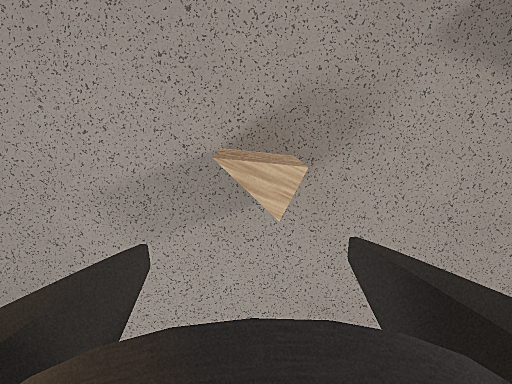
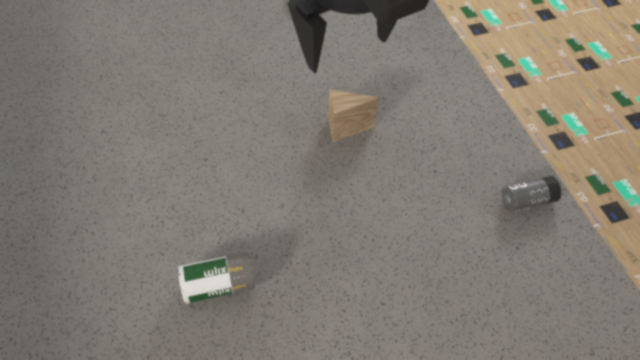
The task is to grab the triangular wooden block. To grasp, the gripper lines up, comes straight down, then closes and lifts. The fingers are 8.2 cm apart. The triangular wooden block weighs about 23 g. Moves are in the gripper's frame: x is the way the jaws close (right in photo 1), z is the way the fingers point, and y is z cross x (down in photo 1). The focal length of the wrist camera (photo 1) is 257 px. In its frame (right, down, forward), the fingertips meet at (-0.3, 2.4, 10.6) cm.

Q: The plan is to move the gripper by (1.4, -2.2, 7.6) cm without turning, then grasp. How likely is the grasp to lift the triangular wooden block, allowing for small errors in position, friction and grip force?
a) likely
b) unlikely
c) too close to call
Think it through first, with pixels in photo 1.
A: Open fingertips: (207, 166) and (328, 163)
Their height above the table: 1.0 cm
Way in: clear.
The fingers overlap it by 3.4 cm from their tips.
Width at the pads: 5.0 cm
Once gripped, the pads press on it head-on.
Weight: about 23 g
Center of mass: (264, 174), 0.5 cm horizontally from the middle of where it's gripped
The pads can hold that.
Answer: a

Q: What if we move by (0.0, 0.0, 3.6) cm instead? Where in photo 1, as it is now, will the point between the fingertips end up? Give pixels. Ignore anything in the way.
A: (248, 218)

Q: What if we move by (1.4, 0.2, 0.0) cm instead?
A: (284, 254)

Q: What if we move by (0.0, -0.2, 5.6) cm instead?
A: (248, 203)

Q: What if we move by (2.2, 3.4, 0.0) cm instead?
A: (299, 317)

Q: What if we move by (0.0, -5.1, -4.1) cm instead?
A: (246, 125)

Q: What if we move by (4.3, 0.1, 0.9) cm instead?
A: (343, 240)

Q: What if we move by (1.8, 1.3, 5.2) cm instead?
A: (277, 227)

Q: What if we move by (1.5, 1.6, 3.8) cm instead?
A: (275, 241)
